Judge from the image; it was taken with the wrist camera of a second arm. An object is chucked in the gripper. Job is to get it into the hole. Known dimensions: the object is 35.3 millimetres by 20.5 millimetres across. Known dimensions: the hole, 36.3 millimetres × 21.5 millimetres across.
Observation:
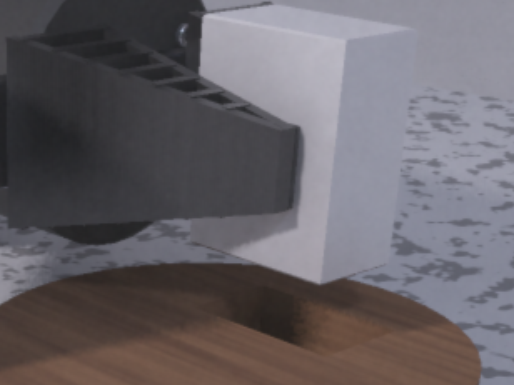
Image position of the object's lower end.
x=286, y=254
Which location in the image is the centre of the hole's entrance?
x=292, y=318
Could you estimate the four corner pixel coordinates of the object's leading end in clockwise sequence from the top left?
x=193, y=243, x=257, y=226, x=384, y=265, x=319, y=285
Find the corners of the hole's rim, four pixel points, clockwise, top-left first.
x=193, y=307, x=263, y=285, x=395, y=330, x=325, y=356
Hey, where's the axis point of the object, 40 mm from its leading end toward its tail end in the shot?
x=306, y=46
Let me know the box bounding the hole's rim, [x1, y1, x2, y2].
[193, 285, 395, 356]
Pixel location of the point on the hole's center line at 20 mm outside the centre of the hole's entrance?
x=300, y=223
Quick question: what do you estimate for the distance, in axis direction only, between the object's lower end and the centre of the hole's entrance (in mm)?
13 mm
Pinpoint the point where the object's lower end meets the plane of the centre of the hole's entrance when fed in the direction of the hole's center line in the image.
x=281, y=315
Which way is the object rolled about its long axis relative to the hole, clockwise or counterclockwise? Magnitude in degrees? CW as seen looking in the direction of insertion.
0°
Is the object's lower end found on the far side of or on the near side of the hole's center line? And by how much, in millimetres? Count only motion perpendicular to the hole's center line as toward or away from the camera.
far side, 2 mm
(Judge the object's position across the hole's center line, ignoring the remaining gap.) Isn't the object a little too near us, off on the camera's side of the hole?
No
